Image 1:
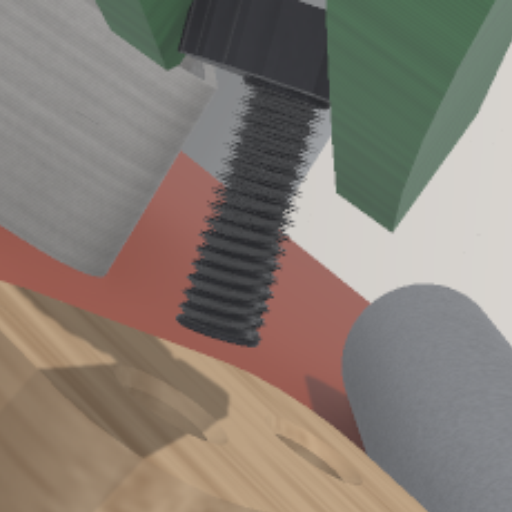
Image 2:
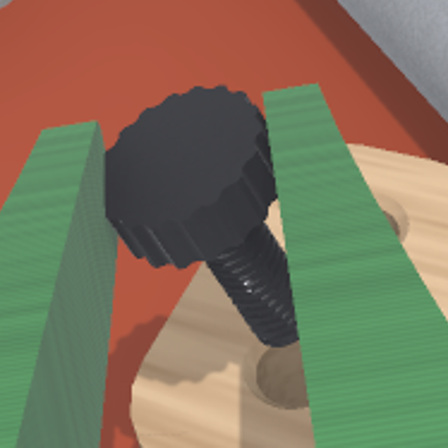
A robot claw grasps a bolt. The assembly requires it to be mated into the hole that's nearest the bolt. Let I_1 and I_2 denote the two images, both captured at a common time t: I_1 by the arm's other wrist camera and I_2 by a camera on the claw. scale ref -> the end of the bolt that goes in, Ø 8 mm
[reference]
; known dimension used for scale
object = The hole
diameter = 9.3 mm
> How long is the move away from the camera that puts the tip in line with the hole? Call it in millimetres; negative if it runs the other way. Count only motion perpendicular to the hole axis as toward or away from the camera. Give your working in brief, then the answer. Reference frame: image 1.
Image 1: tip at (217, 333), hole at (171, 404)
Image 2: tip at (285, 318), hole at (294, 363)
Let g be the gap along the axis, d the offset away from image 1's camera, and s the offset to the right in image 1
s ≈ 0.0 mm
In image 1 it looks 7.5 mm out along the axis: 0.97 g + 0.24 d = 7.5
In image 2 it looks 4.8 mm out along the axis: 0.63 g + 0.77 d + 0.11 s = 4.8
Solving: g = 7.8 mm, d = -0.1 mm
=> +0.1
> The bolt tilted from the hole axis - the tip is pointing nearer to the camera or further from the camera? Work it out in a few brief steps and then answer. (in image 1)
If it were straight, the bolt would be seen about 79° from end-on
It's seen about 83° from end-on
Its top leans 83 - 79 = 4° further from the camera, so its tip points nearer to the camera
=> nearer
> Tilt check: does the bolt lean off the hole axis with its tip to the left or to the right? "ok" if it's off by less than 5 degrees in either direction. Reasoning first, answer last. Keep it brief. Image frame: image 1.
Tip at (217, 333)
20 mm back along its center line: (282, 105)
If it were straight, that would be at (342, 136)
The difference has a component of 67.5 px to the left
At about 12.08 px/mm, that's 67.5 / 12.08 = 5.6 mm
Its top leans asin(5.6 / 20) = 16° that way, so its tip points to the right
=> right
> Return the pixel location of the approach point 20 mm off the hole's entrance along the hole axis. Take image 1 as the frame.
(292, 214)
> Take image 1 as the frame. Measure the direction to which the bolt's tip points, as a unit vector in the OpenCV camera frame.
[-0.31, 0.91, 0.29]
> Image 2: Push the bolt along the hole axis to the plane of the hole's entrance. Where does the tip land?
(294, 364)
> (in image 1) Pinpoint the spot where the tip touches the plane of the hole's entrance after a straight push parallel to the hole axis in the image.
(171, 404)
